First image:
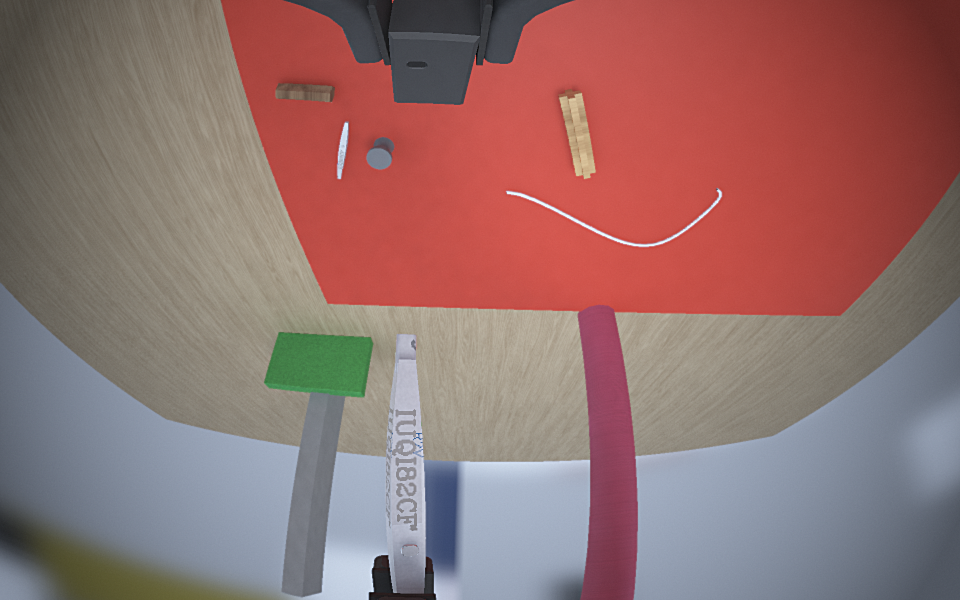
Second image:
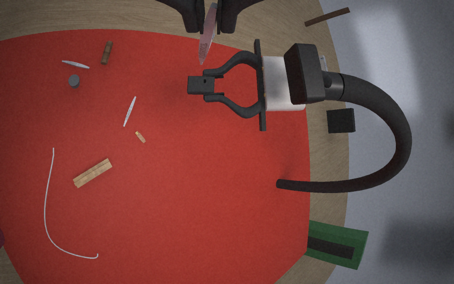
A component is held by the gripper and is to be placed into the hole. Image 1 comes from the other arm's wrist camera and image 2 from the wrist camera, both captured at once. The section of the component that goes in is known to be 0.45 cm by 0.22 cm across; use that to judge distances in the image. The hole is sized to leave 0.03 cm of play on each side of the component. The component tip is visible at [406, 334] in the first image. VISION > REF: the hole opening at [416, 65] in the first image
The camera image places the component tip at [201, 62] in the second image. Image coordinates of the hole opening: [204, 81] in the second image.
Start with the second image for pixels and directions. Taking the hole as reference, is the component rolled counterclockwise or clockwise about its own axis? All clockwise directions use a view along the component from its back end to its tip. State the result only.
Clockwise
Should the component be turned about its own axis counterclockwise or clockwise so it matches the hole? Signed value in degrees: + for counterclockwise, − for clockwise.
15
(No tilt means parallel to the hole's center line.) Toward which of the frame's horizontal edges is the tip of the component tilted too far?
Toward the bottom edge
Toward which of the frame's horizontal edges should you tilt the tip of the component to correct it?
Toward the top edge
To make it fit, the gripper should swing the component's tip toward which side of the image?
Right
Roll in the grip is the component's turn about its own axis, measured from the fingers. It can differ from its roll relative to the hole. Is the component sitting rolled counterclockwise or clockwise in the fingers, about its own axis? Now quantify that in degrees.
Clockwise, 15 deg
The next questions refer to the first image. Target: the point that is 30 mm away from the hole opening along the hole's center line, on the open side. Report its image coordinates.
[409, 170]
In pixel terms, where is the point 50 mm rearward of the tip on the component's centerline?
[405, 547]
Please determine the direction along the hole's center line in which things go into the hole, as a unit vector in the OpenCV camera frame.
[0.00, -1.00, 0.02]
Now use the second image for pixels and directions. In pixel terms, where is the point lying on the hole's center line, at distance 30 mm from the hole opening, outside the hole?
[203, 74]
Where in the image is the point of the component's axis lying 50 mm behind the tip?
[207, 33]
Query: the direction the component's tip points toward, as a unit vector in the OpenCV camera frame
[-0.21, -0.05, 0.98]
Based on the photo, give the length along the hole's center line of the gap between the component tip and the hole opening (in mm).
67.0 mm
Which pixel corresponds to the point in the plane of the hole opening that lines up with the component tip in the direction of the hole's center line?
[204, 81]
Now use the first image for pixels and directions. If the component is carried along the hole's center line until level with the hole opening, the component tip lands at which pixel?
[417, 65]
